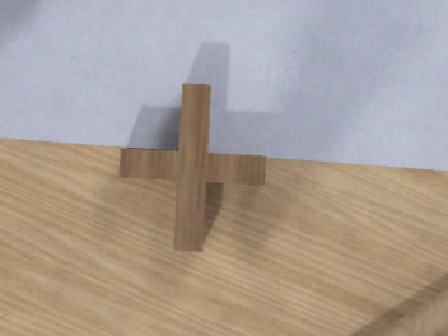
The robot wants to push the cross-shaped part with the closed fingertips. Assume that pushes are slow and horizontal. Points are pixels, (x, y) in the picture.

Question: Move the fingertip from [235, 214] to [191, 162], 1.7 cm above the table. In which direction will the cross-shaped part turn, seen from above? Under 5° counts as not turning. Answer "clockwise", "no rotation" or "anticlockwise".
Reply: no rotation
